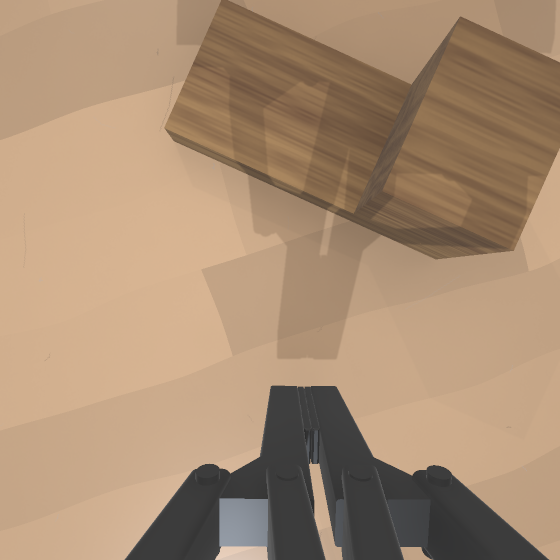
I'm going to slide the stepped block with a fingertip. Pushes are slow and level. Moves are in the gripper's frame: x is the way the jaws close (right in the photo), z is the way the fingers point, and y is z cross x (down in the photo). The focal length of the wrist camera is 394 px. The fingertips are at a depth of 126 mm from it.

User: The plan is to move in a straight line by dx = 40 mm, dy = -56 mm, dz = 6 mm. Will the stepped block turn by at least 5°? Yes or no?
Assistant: Yes
